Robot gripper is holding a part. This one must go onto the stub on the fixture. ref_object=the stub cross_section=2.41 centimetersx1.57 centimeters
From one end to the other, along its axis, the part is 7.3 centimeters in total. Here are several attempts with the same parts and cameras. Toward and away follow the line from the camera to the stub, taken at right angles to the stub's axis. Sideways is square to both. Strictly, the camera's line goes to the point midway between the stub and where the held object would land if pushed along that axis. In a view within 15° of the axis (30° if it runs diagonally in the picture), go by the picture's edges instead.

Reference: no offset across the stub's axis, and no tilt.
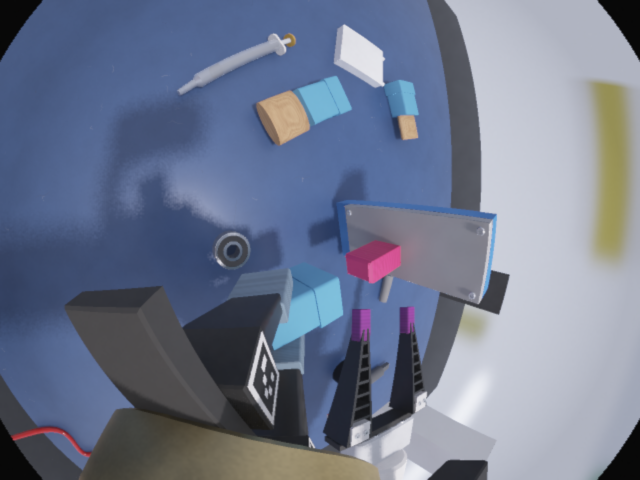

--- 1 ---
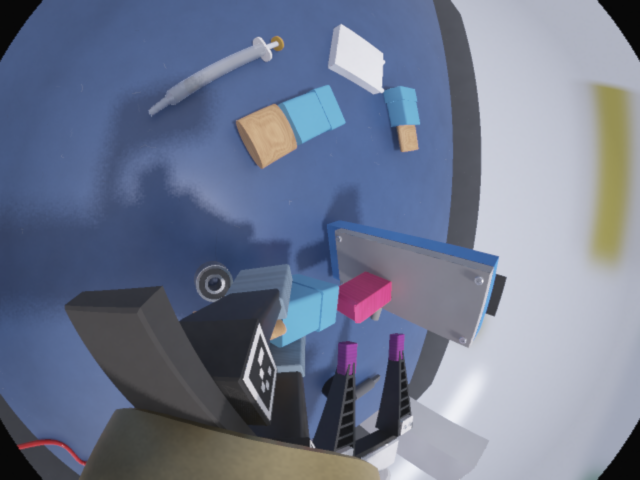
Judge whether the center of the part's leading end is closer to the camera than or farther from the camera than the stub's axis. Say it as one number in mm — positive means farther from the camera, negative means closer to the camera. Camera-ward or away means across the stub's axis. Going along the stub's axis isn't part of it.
7
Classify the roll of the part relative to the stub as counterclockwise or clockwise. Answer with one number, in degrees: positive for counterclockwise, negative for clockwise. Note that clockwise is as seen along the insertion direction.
1.8
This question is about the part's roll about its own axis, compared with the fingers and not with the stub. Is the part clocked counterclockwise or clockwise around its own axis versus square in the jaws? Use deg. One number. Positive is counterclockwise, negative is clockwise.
-2.6
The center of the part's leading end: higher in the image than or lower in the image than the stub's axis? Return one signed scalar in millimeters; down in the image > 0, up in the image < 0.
-14
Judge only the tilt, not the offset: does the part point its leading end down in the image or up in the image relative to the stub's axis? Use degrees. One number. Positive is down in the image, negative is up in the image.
3.7
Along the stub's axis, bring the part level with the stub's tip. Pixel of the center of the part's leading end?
(327, 291)

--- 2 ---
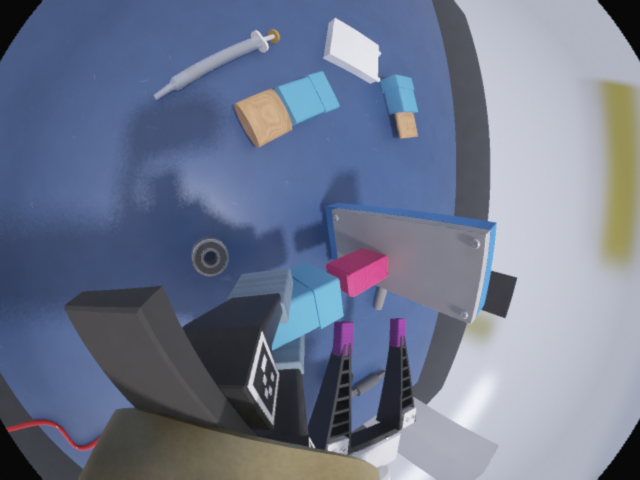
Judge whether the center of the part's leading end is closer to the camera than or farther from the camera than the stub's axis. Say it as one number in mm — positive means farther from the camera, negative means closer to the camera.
0
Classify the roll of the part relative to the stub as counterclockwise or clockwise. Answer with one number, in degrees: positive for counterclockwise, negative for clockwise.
0.0
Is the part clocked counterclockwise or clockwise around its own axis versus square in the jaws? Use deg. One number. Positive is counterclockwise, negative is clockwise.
0.0
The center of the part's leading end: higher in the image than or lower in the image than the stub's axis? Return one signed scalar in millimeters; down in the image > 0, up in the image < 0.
0
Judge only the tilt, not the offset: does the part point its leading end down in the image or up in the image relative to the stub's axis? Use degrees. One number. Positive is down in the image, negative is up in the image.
0.0
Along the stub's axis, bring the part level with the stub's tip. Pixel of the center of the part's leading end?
(337, 281)

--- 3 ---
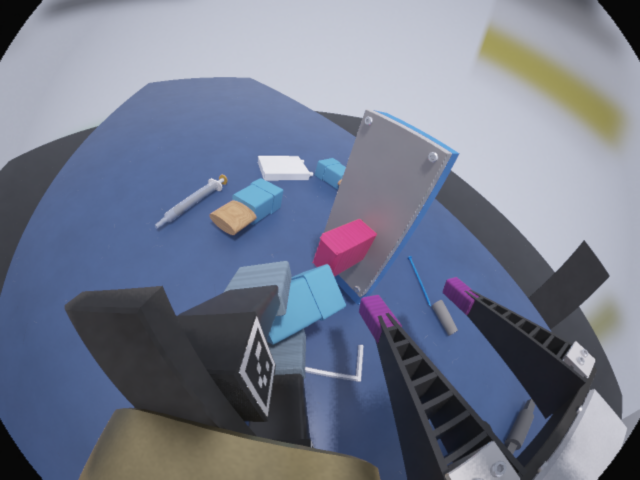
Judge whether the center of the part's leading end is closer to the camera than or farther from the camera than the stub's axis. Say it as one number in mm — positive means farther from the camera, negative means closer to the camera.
12
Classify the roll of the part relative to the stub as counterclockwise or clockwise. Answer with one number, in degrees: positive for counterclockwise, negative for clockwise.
-30.6
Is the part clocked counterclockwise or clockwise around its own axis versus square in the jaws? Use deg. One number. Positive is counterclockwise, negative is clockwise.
25.9
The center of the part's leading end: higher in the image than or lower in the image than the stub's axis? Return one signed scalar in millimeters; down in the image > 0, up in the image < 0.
15
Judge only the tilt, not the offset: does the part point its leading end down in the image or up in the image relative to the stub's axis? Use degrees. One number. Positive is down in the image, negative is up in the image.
2.4
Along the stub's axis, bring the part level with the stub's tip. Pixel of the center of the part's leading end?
(325, 286)

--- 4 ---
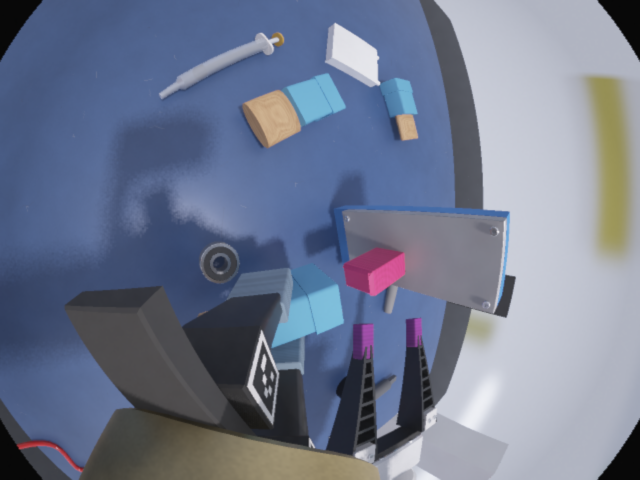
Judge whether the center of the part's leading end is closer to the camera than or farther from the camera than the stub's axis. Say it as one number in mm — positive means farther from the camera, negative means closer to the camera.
4
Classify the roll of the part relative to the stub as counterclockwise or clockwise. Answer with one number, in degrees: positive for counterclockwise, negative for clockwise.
-3.2
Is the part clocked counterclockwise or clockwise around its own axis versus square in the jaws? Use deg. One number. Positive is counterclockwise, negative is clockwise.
-0.2
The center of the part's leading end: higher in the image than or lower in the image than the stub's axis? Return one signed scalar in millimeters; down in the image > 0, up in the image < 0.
-3
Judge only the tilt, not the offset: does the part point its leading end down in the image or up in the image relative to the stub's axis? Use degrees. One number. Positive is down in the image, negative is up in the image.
6.9
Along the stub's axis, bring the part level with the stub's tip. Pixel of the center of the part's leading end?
(350, 278)

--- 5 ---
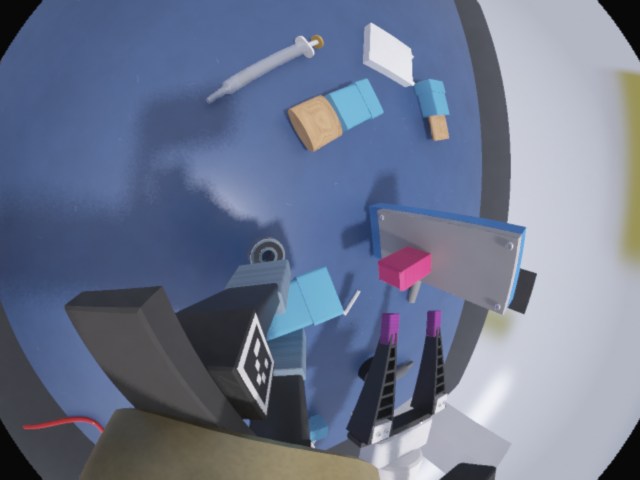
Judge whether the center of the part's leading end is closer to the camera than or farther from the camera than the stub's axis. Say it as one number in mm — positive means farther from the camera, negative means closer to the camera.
-8
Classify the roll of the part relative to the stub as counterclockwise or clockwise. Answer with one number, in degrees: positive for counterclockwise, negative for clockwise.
31.6
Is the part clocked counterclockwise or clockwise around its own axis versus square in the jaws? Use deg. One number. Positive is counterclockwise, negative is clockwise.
31.0
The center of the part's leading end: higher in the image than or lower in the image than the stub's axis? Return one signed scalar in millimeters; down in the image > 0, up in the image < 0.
-9
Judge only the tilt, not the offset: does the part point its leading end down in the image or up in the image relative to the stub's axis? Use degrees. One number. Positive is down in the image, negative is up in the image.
3.6
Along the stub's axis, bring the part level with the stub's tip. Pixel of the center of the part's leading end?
(388, 260)

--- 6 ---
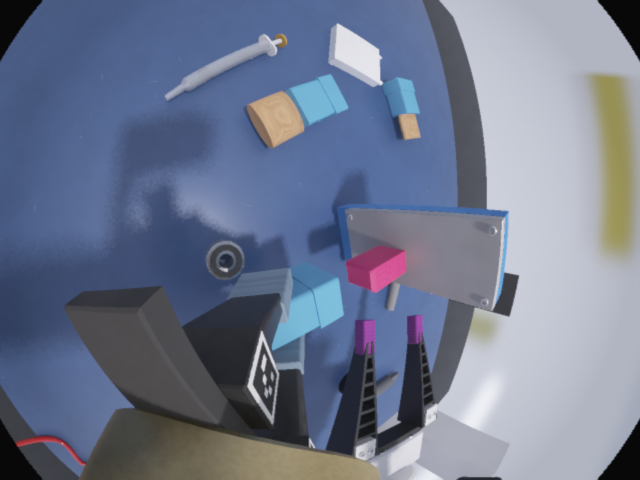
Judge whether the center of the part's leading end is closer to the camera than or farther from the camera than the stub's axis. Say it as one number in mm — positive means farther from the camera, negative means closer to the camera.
7
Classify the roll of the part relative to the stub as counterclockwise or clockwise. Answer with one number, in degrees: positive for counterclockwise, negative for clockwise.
-3.0
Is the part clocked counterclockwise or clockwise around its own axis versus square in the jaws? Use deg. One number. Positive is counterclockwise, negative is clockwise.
0.0
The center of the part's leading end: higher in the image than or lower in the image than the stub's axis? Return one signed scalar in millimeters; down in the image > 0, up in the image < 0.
-5
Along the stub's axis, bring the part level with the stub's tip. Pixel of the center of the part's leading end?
(349, 273)

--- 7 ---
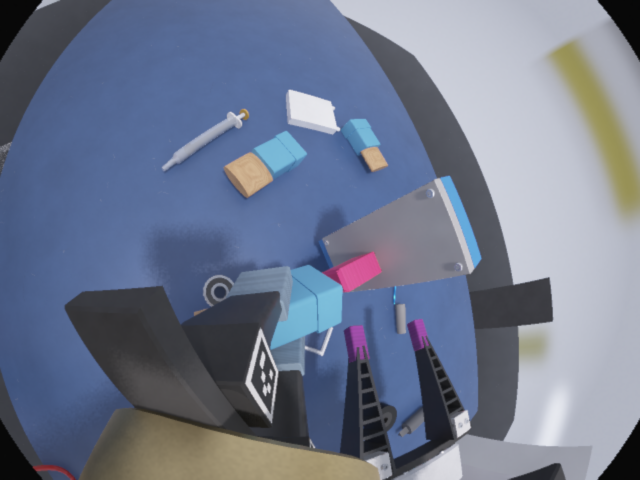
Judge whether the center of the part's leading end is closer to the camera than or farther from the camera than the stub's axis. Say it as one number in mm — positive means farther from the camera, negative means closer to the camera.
-8
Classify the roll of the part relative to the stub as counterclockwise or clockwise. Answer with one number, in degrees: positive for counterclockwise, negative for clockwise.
-30.1
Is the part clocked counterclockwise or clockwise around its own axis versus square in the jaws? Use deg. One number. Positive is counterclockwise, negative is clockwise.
-4.6
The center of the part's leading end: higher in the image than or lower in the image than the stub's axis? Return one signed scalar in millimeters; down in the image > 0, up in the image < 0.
3
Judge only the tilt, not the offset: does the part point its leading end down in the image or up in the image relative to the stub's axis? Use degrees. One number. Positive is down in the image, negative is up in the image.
6.0
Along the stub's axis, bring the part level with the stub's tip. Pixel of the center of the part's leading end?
(339, 284)
